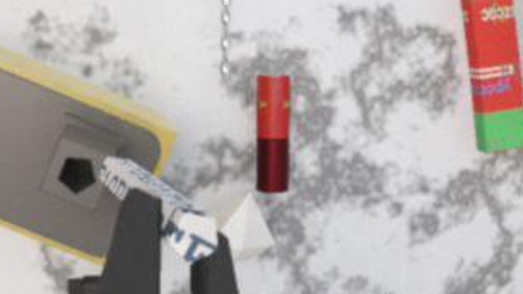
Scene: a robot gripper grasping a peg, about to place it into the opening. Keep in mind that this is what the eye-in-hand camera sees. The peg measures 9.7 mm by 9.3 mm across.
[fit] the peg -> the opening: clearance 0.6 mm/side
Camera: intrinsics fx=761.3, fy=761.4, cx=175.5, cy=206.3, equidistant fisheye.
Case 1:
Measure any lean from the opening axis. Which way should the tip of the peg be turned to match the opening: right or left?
Right
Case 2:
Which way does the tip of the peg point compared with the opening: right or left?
Left
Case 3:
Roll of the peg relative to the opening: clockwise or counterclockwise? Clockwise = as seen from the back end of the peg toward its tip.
clockwise
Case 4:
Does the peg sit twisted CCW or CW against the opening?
It sits twisted 6.9° CW.
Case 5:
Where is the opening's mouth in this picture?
(77, 174)
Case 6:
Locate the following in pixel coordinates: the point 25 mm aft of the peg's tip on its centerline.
(137, 190)
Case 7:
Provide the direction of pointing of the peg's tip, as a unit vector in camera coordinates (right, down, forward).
[-0.28, -0.21, 0.94]
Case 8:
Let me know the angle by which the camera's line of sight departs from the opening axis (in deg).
10.8
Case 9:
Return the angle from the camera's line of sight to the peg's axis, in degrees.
15.5
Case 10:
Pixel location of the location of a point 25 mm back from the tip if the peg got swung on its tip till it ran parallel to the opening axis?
(115, 191)
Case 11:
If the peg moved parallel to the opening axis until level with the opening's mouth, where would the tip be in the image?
(115, 166)
